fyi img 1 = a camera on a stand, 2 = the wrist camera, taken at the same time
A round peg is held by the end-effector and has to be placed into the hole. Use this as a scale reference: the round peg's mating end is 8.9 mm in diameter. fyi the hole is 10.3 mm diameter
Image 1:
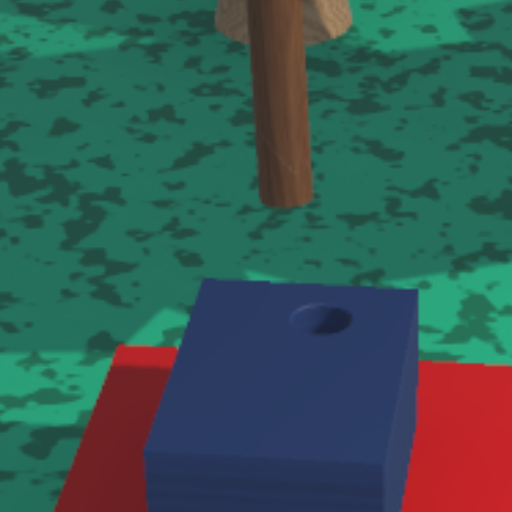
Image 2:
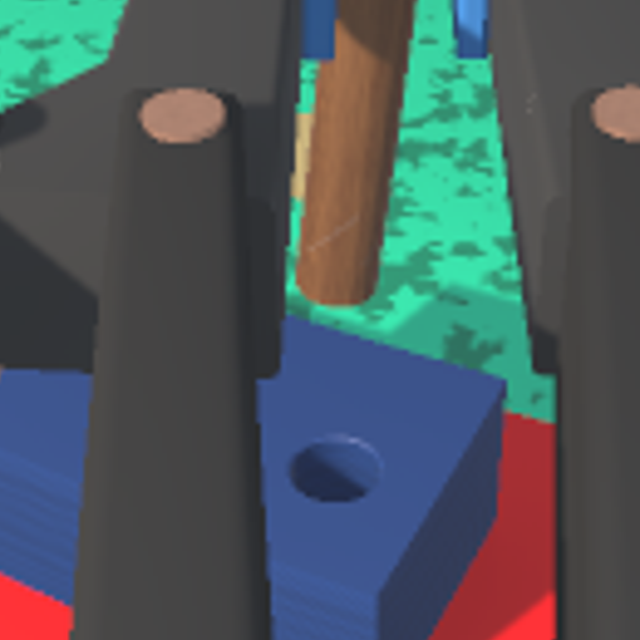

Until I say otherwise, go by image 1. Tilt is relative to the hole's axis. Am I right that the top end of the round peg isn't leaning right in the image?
Yes
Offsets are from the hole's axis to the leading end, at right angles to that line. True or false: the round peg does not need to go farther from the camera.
False
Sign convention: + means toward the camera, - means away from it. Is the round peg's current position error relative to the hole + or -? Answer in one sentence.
The error is +.
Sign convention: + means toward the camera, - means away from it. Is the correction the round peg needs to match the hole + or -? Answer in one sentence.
The correction is -.
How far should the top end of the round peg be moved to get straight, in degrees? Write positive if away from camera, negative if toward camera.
-6°
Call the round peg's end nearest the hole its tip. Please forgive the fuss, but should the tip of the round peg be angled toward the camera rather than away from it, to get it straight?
No
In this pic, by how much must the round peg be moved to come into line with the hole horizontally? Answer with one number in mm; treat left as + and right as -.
-5.5 mm
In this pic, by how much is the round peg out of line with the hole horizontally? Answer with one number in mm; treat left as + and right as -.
+5.5 mm
